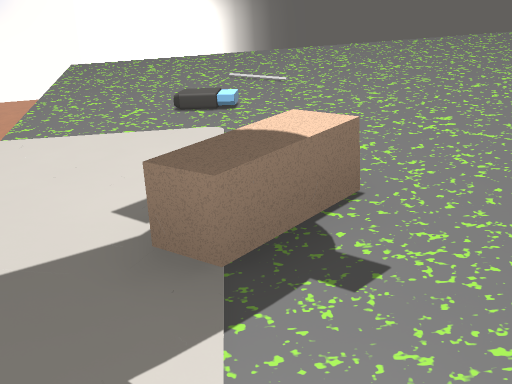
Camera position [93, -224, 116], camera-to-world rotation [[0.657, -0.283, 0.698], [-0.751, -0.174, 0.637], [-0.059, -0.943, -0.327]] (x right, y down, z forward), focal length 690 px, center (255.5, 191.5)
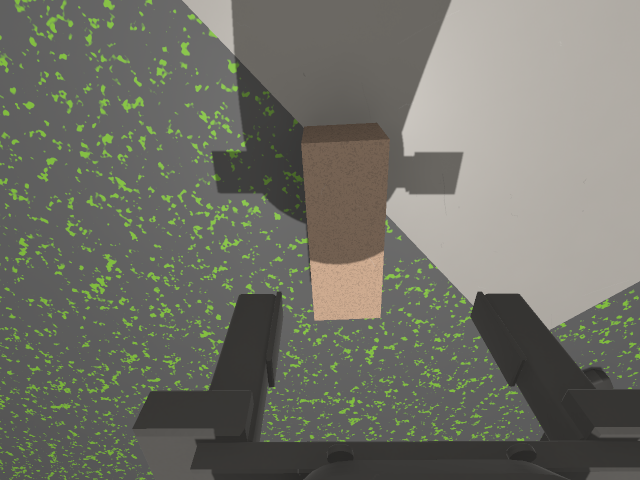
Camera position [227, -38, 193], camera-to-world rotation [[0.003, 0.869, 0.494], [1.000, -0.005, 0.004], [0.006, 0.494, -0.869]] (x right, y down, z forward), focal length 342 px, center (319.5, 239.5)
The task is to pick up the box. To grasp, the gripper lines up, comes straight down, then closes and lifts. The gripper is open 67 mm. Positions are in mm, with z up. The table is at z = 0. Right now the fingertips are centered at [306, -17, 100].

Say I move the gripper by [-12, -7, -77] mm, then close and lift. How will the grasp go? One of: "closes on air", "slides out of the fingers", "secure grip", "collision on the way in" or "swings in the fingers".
secure grip

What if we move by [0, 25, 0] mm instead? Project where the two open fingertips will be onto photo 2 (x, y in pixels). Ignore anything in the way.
[353, 303] and [544, 303]

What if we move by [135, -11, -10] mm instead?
[278, 476] and [396, 475]

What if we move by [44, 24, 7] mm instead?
[348, 402] and [517, 401]

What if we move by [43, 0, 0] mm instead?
[288, 385] and [450, 385]
